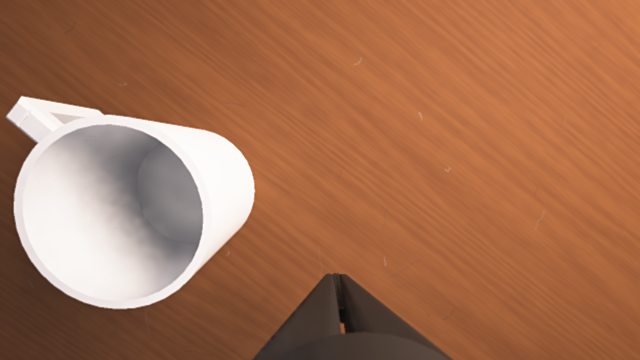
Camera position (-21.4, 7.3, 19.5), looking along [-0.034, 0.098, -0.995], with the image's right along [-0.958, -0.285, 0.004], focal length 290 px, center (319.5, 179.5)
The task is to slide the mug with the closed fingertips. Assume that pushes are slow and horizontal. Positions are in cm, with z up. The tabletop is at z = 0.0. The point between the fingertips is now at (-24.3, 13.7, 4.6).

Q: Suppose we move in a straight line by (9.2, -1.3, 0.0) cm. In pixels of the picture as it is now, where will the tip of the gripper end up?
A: (175, 208)

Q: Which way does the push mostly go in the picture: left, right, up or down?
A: left

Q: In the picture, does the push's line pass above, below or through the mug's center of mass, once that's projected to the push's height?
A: Through it

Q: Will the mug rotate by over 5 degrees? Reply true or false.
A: false

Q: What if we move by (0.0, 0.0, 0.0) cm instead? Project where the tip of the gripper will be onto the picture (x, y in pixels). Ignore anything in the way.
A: (336, 278)

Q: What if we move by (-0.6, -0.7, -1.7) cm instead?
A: (347, 258)
